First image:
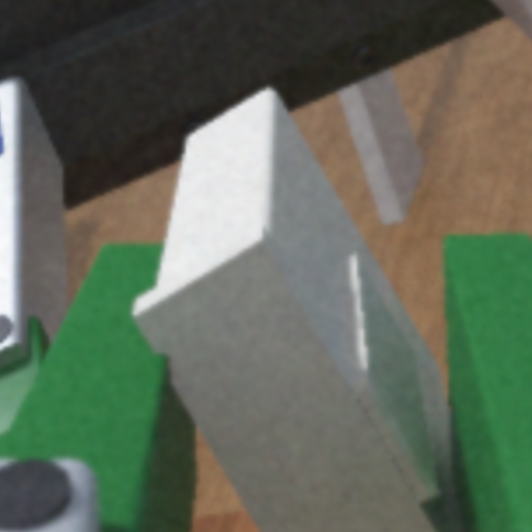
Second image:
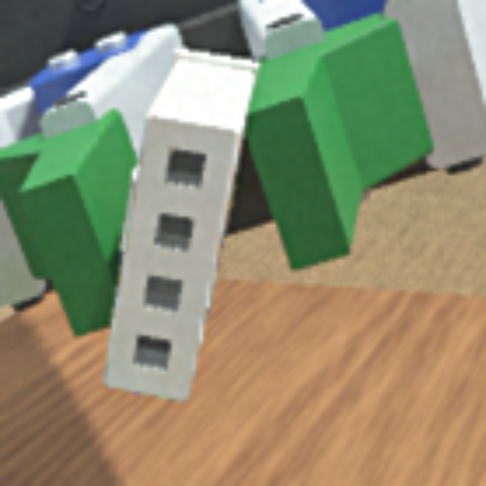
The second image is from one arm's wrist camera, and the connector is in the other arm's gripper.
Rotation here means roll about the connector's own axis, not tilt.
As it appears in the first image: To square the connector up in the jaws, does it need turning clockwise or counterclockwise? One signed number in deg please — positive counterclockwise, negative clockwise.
-29
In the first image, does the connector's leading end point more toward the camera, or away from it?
away
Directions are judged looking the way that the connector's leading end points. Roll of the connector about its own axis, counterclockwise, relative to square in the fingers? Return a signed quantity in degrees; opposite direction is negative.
29
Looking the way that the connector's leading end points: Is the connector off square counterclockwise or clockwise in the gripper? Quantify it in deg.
counterclockwise, 29°
